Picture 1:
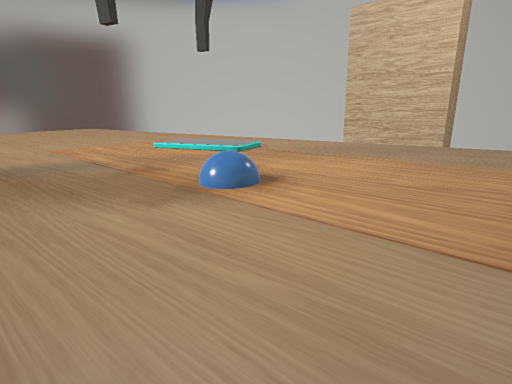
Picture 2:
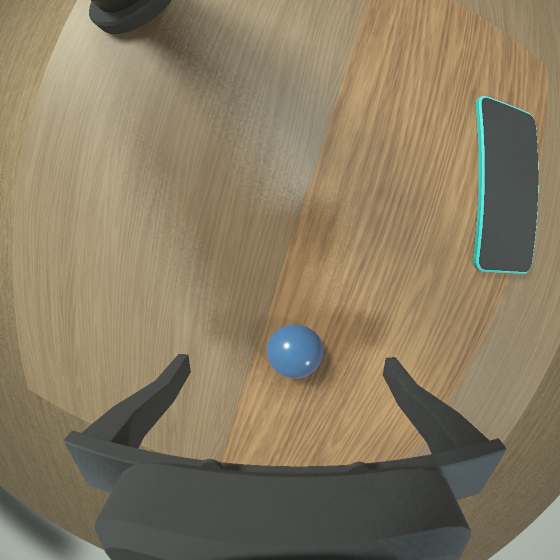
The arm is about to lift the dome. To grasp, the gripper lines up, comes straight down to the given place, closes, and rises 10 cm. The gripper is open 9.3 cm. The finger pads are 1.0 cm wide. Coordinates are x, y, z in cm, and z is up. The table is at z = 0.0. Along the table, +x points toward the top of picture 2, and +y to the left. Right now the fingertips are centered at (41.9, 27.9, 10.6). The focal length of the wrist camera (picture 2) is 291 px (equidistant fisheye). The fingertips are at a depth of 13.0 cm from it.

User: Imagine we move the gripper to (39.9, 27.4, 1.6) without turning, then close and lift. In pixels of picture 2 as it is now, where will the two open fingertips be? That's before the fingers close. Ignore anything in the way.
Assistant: (234, 329) and (353, 330)

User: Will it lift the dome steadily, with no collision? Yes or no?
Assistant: No

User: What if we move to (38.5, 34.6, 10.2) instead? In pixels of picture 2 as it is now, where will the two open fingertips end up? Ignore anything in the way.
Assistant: (100, 397) and (247, 417)

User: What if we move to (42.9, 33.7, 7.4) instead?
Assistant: (118, 316) and (266, 323)
